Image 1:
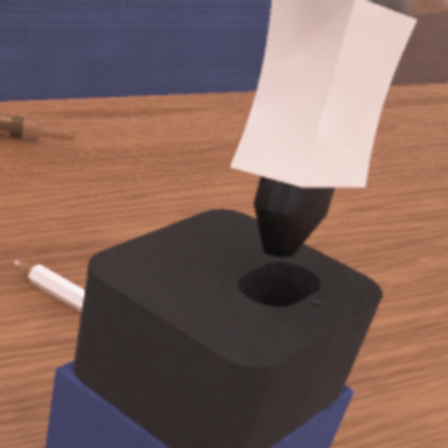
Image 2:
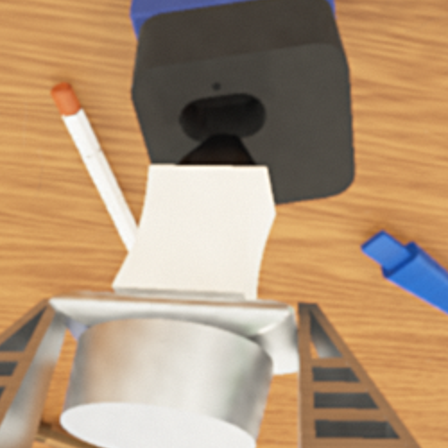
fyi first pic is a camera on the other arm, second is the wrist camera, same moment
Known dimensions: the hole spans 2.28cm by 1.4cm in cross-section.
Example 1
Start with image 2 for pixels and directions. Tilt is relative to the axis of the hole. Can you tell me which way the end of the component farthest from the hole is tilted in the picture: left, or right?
Left
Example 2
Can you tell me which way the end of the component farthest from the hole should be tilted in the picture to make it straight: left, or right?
Right
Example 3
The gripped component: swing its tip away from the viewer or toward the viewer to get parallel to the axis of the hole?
away
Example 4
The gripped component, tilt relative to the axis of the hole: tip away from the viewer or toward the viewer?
toward
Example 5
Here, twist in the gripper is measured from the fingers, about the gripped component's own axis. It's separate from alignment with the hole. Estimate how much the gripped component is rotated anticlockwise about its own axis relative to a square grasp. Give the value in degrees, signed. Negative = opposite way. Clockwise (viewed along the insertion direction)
+7.0
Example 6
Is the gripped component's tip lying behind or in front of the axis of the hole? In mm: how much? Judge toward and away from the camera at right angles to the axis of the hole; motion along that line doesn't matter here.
behind, 2 mm
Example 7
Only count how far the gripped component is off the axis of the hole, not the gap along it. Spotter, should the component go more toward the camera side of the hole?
Yes
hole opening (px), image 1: [279, 283]
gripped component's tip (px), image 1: [278, 253]
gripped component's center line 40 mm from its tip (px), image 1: [331, 60]
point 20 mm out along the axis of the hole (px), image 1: [306, 201]
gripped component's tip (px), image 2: [225, 140]
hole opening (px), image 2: [223, 118]
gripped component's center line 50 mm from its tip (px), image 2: [186, 309]
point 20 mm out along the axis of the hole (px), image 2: [224, 165]
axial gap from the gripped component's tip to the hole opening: 6 mm
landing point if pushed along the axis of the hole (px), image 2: [225, 126]
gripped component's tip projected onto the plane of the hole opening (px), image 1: [270, 278]
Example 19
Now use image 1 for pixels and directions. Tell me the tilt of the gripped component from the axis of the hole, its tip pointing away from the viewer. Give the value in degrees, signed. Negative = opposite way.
-15.4
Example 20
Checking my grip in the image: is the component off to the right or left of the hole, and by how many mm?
Left, 2 mm
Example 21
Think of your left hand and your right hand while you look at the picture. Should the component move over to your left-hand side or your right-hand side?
It should move over to the right-hand side.
